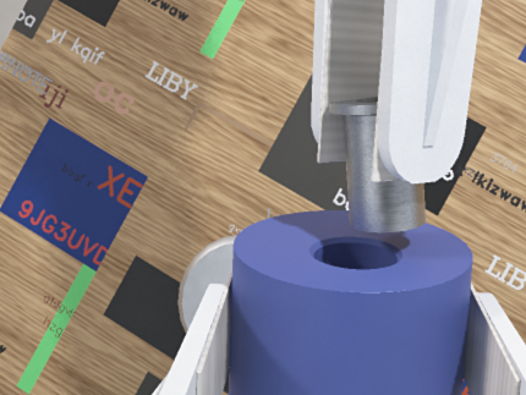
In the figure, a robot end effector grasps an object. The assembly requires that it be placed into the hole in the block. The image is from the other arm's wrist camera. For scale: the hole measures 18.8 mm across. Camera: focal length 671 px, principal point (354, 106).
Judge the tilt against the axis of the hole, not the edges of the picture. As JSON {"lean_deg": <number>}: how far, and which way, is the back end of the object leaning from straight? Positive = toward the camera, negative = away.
{"lean_deg": -2}
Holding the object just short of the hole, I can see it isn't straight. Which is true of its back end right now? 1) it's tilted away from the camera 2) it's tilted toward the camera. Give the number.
1
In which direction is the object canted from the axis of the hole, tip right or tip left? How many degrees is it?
right, 7 degrees
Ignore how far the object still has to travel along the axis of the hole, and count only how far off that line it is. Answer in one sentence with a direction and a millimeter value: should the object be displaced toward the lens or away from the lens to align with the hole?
It should be displaced 4.6 mm toward the lens.
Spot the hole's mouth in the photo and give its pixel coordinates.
(356, 252)
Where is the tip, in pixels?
(387, 221)
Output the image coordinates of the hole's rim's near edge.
(354, 267)
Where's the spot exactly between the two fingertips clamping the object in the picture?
(381, 168)
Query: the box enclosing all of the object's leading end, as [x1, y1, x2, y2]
[350, 212, 425, 232]
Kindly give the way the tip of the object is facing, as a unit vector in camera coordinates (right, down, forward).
[0.06, 0.99, 0.09]
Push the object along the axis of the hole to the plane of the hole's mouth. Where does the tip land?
(386, 247)
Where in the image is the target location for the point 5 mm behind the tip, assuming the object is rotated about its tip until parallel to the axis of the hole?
(389, 200)
